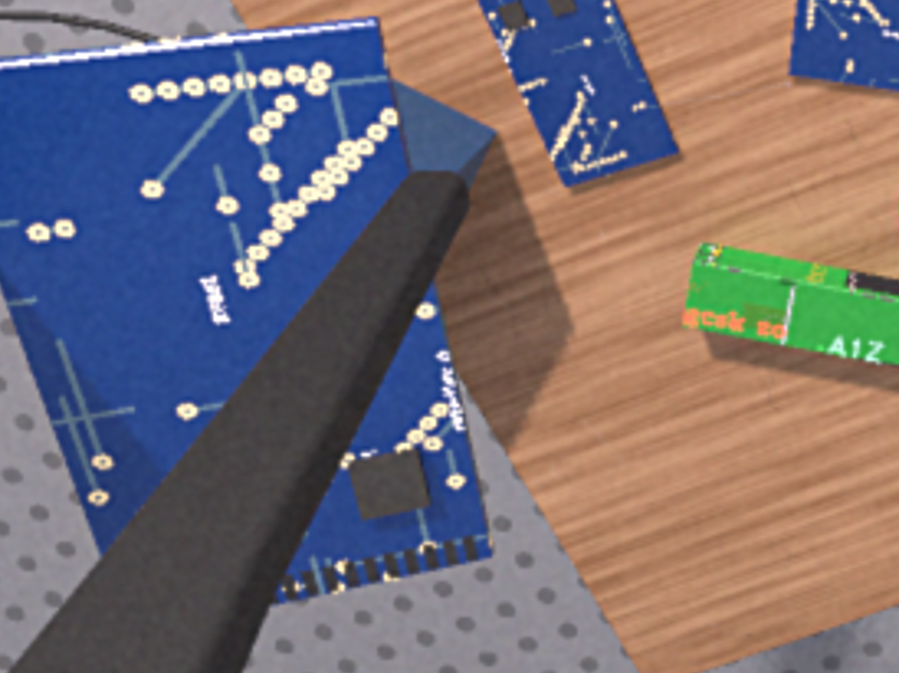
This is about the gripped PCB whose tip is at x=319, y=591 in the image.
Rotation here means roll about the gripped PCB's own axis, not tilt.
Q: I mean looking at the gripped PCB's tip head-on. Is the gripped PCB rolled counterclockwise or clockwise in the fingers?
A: Clockwise
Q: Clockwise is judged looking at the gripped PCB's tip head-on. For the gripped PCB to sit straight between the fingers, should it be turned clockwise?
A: No
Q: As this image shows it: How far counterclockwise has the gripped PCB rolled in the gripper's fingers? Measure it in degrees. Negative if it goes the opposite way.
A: 16
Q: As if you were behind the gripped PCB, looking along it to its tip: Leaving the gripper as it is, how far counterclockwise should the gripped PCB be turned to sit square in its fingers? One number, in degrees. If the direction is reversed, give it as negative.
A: -16
